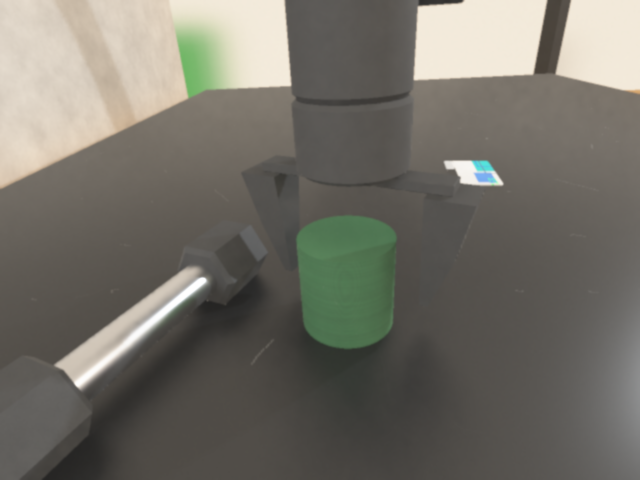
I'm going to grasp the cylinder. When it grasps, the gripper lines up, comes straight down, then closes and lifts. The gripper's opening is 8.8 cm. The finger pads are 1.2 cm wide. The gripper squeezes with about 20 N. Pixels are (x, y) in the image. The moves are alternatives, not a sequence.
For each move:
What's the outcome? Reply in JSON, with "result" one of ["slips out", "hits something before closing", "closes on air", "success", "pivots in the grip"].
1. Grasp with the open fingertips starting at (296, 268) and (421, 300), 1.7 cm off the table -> {"result": "success"}
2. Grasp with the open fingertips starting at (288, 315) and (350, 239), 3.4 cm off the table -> {"result": "success"}
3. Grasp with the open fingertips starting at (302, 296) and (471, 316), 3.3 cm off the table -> {"result": "hits something before closing"}
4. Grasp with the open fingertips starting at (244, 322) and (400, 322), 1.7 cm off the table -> {"result": "slips out"}
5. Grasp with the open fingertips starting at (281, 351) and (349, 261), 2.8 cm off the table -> {"result": "hits something before closing"}
